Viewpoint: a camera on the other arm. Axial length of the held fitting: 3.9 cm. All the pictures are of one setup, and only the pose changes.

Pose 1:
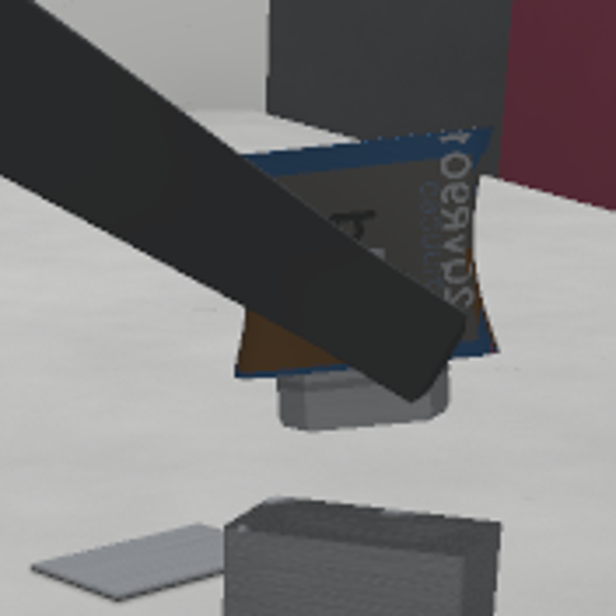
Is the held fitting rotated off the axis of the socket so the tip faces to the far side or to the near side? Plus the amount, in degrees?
near side, 5°

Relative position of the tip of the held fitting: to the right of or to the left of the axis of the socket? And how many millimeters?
left, 0.3 mm

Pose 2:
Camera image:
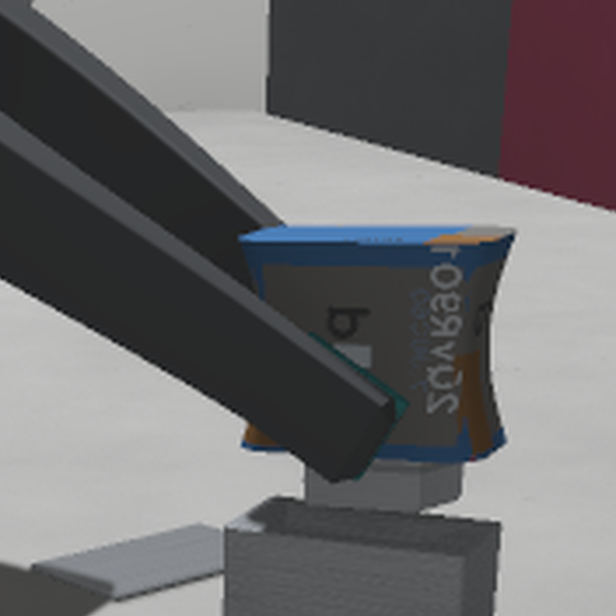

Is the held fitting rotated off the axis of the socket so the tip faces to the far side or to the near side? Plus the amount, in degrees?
near side, 1°

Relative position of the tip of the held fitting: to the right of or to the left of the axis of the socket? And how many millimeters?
right, 1.0 mm

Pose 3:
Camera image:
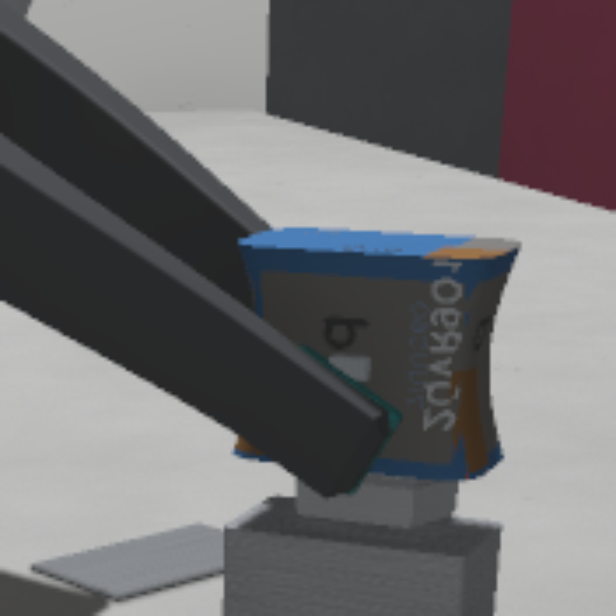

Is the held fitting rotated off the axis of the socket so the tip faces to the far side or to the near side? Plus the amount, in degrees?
0°

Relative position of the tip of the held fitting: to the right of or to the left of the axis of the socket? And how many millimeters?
0.0 mm

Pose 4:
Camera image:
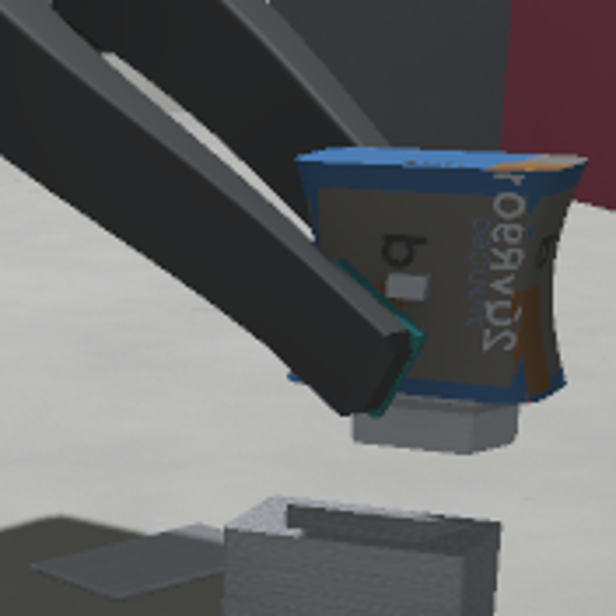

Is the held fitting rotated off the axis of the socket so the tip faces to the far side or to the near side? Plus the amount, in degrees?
0°

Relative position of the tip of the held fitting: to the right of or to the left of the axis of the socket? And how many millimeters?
right, 7.8 mm

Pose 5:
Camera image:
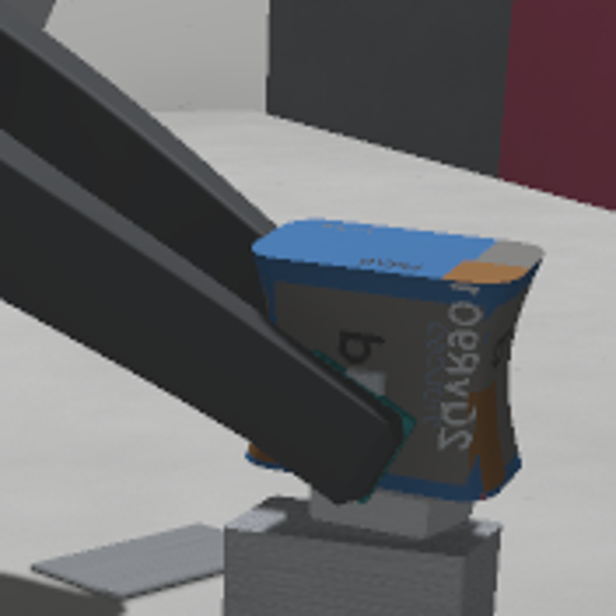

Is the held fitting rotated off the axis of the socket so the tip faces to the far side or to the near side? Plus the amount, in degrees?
far side, 8°

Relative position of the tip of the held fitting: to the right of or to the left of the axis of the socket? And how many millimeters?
right, 2.2 mm

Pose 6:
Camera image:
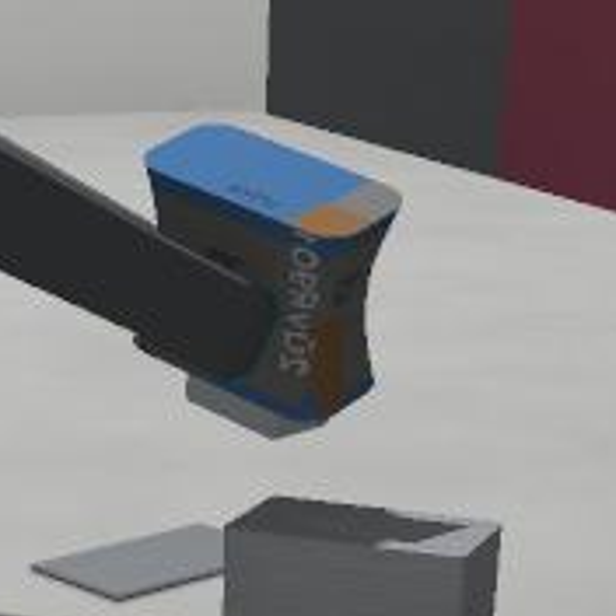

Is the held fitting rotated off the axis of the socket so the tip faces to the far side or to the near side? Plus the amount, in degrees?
far side, 19°

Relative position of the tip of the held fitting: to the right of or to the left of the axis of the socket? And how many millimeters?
left, 18.8 mm
